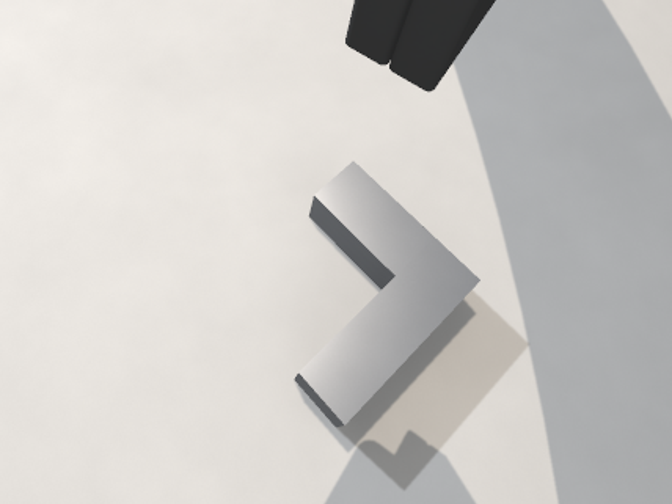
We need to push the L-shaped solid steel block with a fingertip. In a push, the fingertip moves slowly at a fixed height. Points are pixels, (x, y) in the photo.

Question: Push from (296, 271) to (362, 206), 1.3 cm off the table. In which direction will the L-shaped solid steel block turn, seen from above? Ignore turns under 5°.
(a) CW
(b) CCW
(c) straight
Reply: a
